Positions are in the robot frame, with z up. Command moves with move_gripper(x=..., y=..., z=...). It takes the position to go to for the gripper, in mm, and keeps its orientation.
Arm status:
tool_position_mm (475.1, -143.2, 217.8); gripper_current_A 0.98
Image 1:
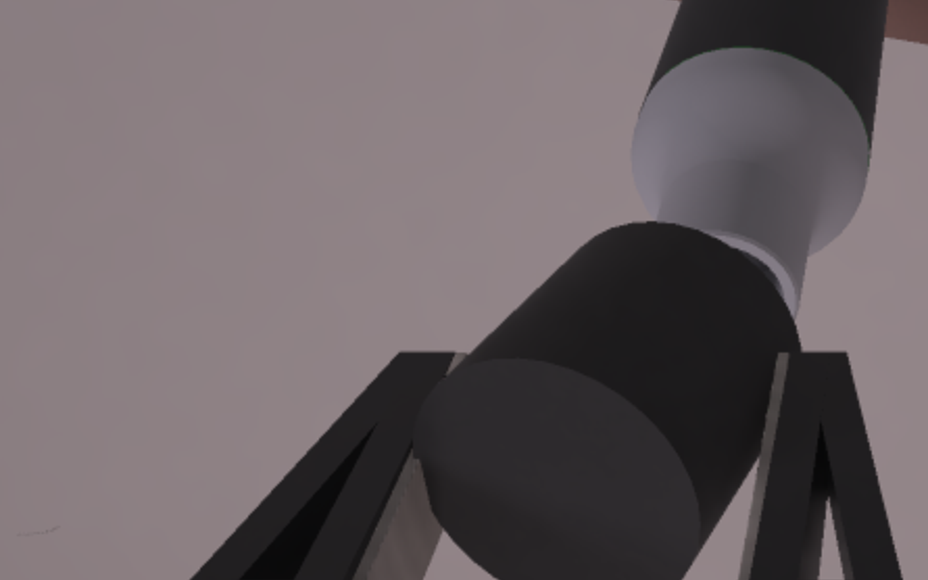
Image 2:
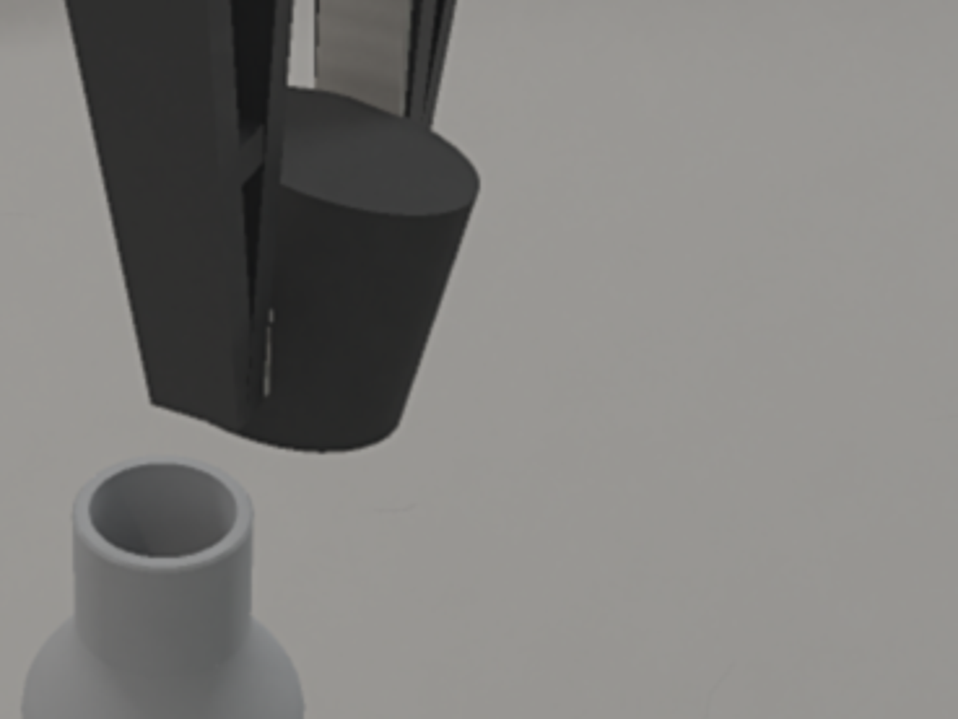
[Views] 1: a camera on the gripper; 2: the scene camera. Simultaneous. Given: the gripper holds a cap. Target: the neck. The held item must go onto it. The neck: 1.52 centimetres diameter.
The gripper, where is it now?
(475.1, -143.2, 217.8)
